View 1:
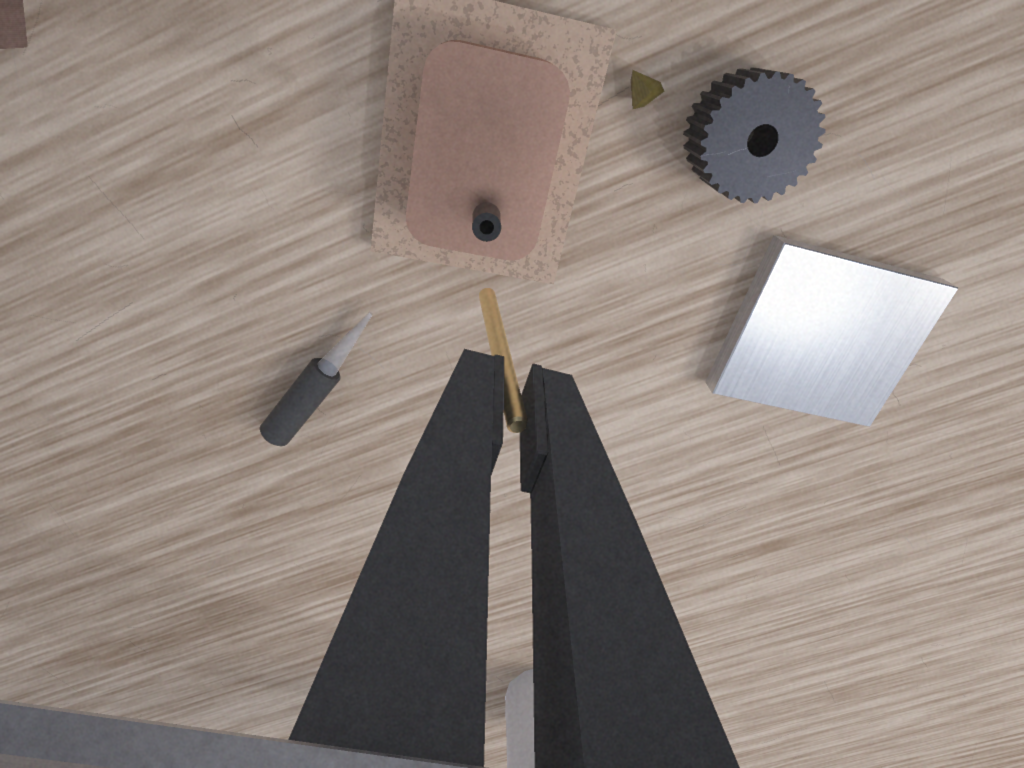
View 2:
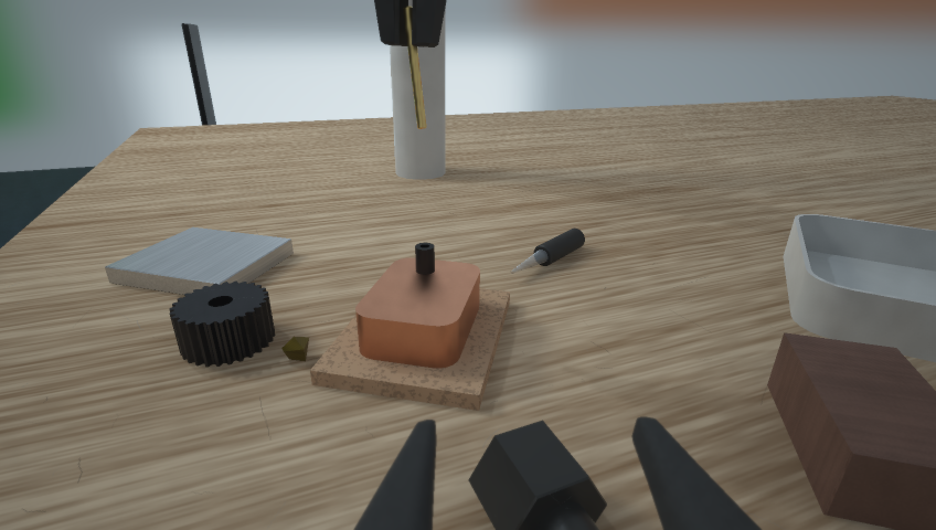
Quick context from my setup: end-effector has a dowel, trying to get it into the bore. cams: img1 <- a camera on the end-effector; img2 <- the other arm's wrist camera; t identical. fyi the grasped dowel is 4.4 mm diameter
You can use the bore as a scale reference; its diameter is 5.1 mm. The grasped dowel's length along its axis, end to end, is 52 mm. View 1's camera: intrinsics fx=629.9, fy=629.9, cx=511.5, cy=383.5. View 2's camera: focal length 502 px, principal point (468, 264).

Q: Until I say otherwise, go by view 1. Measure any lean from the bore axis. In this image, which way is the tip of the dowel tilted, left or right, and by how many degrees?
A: Left, 6 degrees
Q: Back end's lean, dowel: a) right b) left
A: a
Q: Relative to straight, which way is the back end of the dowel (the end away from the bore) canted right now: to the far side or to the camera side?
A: Far side
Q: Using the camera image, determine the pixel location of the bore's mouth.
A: (486, 227)
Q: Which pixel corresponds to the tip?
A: (486, 294)
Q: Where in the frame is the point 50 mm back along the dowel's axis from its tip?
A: (516, 419)
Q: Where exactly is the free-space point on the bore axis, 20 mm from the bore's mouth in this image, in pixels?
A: (486, 245)
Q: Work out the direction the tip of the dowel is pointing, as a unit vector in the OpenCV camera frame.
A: [-0.15, -0.61, 0.78]
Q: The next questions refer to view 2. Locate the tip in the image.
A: (422, 128)
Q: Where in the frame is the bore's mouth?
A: (424, 246)
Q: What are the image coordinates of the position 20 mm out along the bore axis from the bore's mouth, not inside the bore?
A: (423, 209)
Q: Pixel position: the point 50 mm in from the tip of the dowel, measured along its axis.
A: (408, 12)
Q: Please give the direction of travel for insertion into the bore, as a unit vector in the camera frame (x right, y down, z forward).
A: [-0.01, 0.91, 0.42]
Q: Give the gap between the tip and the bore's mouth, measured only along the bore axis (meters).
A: 0.0593 m
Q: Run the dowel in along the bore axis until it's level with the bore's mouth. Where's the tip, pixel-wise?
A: (425, 245)
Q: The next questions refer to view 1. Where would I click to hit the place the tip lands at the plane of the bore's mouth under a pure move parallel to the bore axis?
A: (486, 229)
